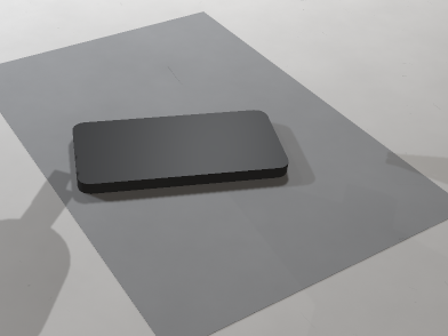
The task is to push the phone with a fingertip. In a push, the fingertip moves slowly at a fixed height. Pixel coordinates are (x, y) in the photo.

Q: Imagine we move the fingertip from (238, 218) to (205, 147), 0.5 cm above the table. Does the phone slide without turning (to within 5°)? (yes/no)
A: no
